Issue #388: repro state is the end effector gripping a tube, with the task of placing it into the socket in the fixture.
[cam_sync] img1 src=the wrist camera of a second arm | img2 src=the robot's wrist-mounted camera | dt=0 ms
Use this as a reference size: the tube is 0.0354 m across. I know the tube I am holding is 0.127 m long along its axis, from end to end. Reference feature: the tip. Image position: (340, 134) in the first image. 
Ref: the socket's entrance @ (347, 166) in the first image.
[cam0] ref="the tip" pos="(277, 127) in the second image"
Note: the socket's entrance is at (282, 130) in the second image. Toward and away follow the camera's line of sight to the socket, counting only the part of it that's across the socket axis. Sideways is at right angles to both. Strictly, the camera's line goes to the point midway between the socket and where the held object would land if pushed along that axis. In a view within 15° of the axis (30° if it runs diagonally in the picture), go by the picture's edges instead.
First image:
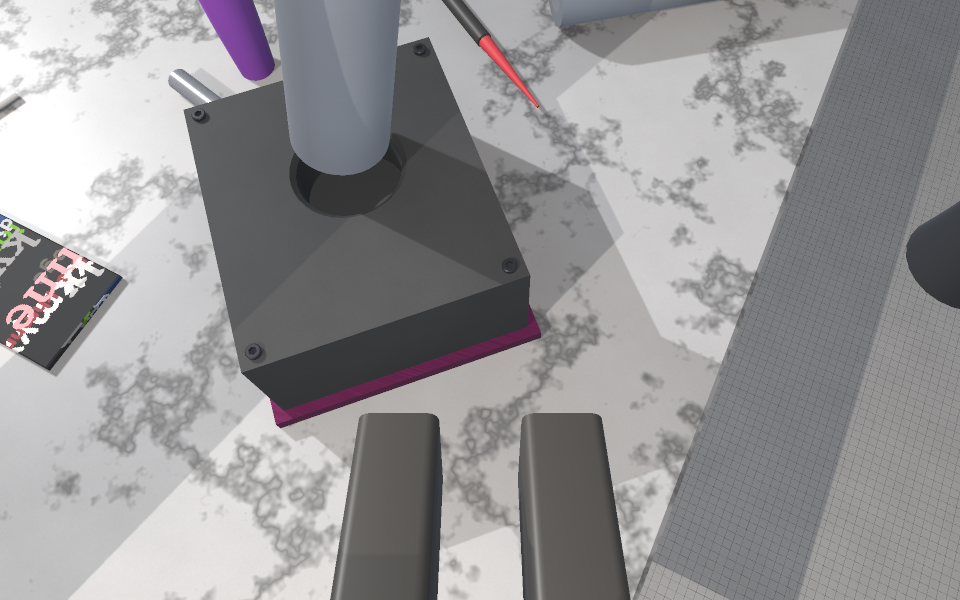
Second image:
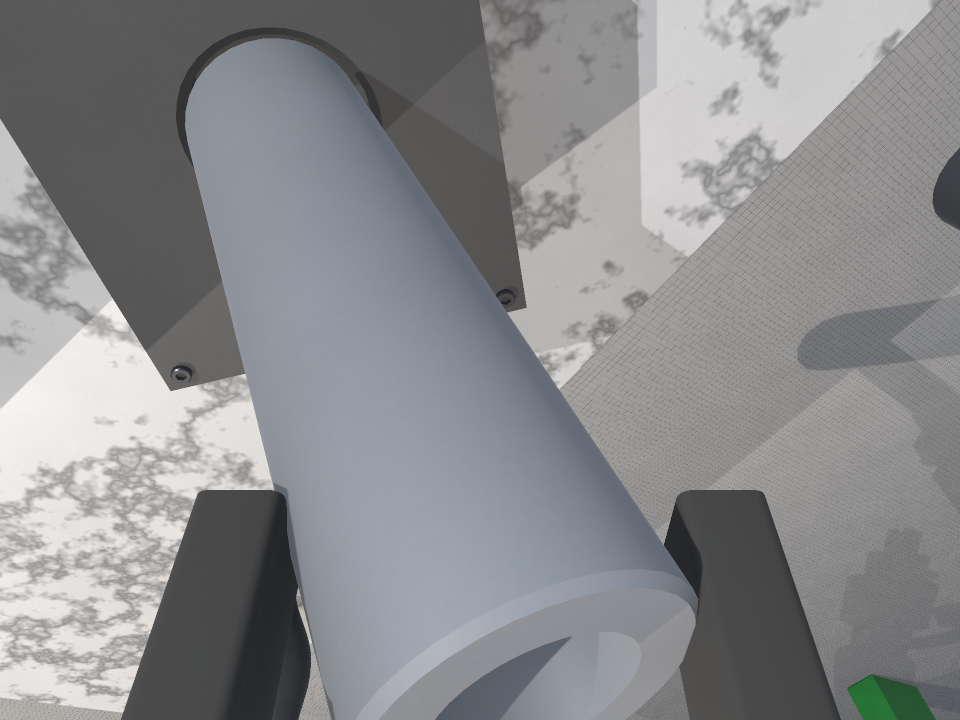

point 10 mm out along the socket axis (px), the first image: (342, 150)
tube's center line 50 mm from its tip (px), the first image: (338, 27)
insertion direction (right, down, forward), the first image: [0.04, 0.41, 0.91]
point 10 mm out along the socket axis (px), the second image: (281, 151)
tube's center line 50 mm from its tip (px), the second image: (335, 257)
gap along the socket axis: 11.4 mm
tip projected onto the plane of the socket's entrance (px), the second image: (278, 103)
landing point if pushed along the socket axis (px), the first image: (347, 153)
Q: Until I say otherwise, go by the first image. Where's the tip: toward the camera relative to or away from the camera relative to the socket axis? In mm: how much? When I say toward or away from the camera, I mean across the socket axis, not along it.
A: away, 5.8 mm
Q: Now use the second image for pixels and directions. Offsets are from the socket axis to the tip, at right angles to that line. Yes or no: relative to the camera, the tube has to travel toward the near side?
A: No
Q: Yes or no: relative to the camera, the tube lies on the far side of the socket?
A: No
